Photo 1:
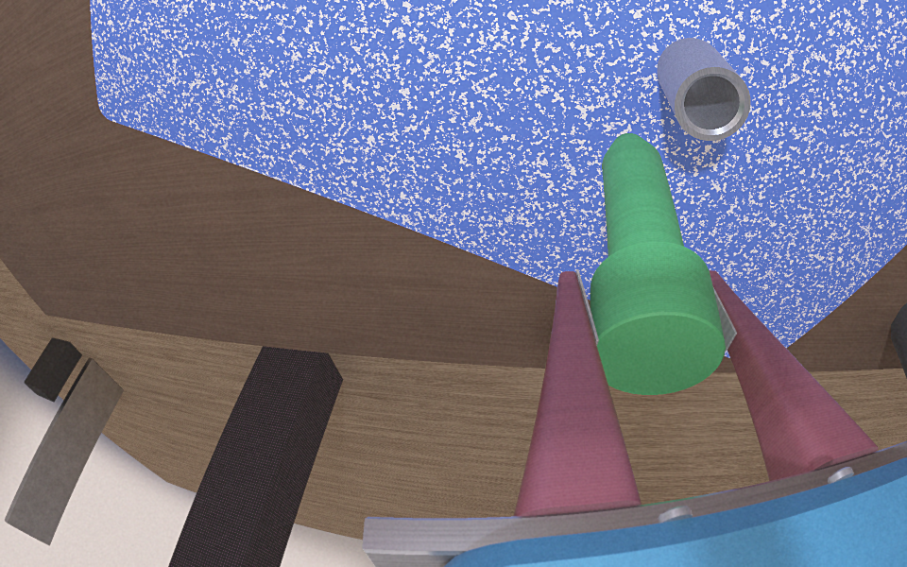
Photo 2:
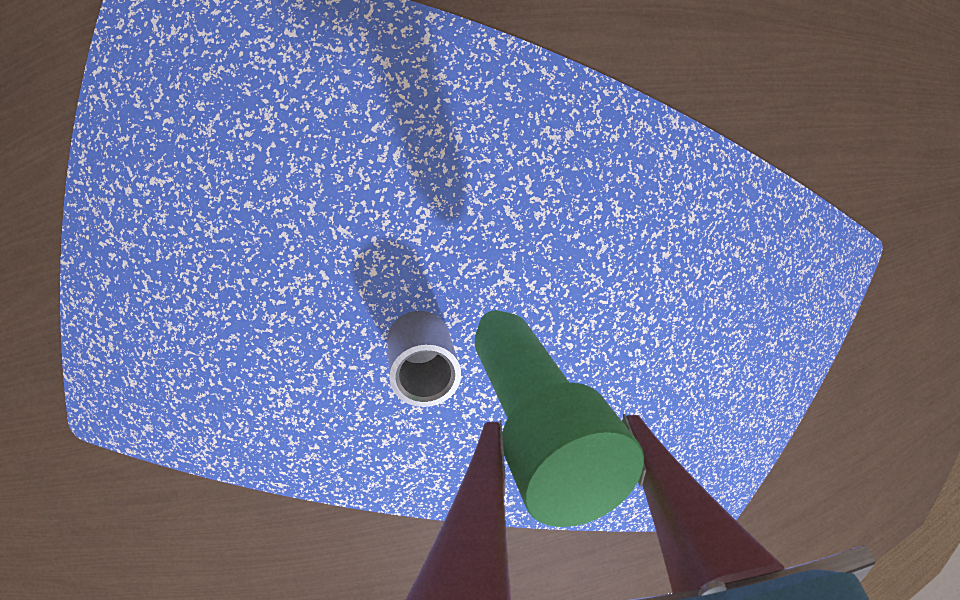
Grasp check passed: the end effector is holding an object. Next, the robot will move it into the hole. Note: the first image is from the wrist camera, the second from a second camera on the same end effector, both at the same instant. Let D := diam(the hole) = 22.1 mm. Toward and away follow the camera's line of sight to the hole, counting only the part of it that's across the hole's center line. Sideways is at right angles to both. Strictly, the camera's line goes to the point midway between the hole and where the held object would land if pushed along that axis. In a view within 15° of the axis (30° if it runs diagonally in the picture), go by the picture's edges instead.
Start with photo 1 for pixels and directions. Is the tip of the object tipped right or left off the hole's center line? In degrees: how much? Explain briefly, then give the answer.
Tip at (628, 148)
50 mm back along its center line: (643, 233)
If it were straight, that would be at (647, 233)
The difference has a component of 3.3 px left
At about 3.32 px/mm, that's 3.3 / 3.32 = 1.0 mm
Its back end leans asin(1.0 / 50) = 1° that way, so its tip points right
Final answer: right, 1°

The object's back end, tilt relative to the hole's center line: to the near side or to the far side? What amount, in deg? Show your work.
If it were straight, the object would be seen about 30° from end-on
It's seen about 30° from end-on
Its back end leans 30 - 30 = 0°
Final answer: 0°

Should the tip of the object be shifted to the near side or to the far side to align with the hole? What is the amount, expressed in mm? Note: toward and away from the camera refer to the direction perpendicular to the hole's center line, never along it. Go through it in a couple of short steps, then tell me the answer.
Photo 1: tip at (628, 148), hole at (713, 105)
Photo 2: tip at (494, 324), hole at (425, 376)
Let g be the gap along the axis, d the offset away from photo 1's camera, and s the offset to the right in photo 1
s ≈ -36.4 mm
In photo 1 it looks -3.3 mm out along the axis: 0.49 g + 0.85 d + 0.17 s = -3.3
In photo 2 it looks -15.2 mm out along the axis: 0.51 g - 0.74 d + 0.43 s = -15.2
Solving: g = 3.2 mm, d = 1.6 mm
Final answer: near side, 1.6 mm
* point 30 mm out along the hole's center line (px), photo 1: (738, 145)
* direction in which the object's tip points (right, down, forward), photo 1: [0.20, -0.71, 0.67]
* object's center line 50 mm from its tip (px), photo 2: (532, 390)
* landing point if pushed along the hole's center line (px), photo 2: (492, 321)
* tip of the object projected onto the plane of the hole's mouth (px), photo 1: (627, 144)

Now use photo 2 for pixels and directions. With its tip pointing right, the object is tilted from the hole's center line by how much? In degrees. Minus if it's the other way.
-1

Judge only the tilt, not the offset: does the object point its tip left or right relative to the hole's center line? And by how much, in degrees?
left, 1°
